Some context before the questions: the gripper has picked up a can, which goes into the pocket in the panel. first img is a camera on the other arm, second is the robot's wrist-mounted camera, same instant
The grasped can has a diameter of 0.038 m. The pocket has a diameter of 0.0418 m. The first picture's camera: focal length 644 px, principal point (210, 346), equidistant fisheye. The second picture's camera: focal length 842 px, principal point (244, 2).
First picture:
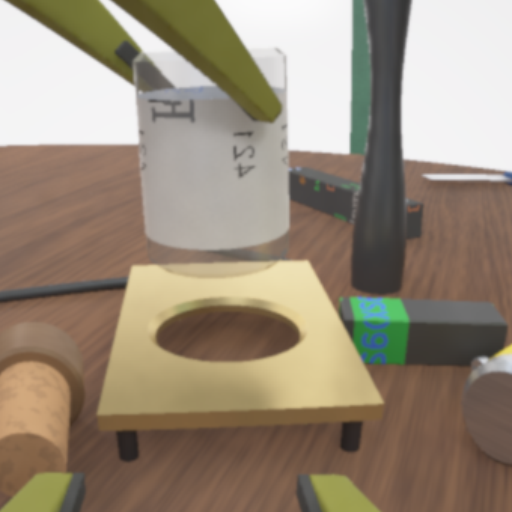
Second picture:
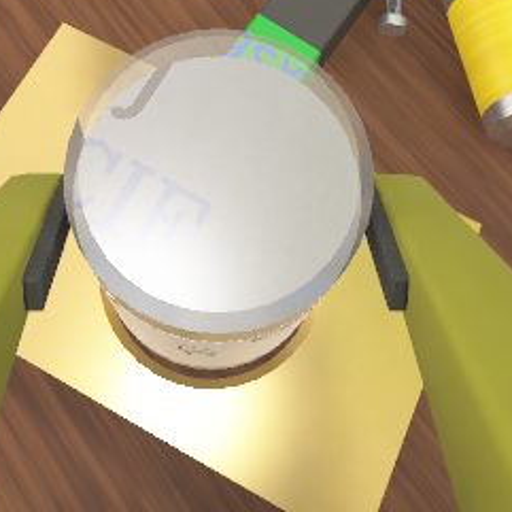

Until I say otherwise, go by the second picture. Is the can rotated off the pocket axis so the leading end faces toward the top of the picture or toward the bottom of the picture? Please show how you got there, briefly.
Leading end at (212, 254)
50 mm back along its center line: (219, 175)
If it were straight, that would be at (211, 162)
The difference has a component of 13.2 px toward the bottom of the picture
At about 7.64 px/mm, that's 13.2 / 7.64 = 1.7 mm
Its rear end leans asin(1.7 / 50) = 2° that way, so its leading end points toward the top of the picture
Answer: Up
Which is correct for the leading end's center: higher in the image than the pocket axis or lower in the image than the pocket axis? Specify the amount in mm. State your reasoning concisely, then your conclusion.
Leading end at (212, 254), pocket at (212, 265)
Gap along the axis ≈ 21.6 mm
Pushed straight in, it lands at (213, 279)
Its miss has a component of 14.0 px toward the bottom of the picture
Scale that way ≈ 5.1 px/mm
Offset = 14.0 / 5.1 = 2.7 mm
Answer: 2.7 mm lower
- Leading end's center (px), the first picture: (218, 255)
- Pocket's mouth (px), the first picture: (227, 325)
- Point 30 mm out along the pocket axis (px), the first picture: (226, 223)
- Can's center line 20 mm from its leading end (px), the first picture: (215, 183)
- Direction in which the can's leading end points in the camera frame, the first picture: [0.04, 0.88, 0.47]
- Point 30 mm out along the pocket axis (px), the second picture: (212, 226)
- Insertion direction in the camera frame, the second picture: [-0.03, 0.49, 0.87]
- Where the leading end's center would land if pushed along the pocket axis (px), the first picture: (219, 328)
